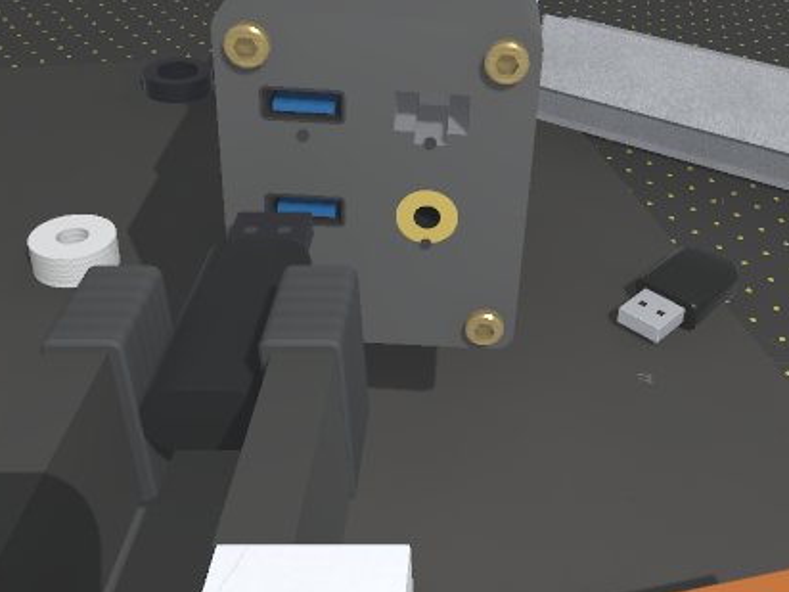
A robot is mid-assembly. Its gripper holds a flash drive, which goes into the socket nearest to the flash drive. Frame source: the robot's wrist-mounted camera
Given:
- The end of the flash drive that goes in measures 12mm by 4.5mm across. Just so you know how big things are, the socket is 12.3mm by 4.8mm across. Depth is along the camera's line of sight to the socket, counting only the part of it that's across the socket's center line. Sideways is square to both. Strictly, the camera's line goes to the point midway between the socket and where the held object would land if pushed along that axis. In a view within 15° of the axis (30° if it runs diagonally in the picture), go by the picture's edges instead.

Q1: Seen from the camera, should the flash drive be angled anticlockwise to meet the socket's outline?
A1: No
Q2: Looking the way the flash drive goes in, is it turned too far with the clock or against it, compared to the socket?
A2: Against it
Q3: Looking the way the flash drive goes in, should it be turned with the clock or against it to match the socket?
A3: With it
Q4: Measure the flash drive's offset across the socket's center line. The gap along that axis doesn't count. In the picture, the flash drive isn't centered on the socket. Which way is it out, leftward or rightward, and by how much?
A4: Leftward, 4 mm
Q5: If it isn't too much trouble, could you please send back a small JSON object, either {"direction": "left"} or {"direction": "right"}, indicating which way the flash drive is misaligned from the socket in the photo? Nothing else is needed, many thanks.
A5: {"direction": "left"}
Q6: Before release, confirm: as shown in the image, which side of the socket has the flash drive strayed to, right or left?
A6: Left
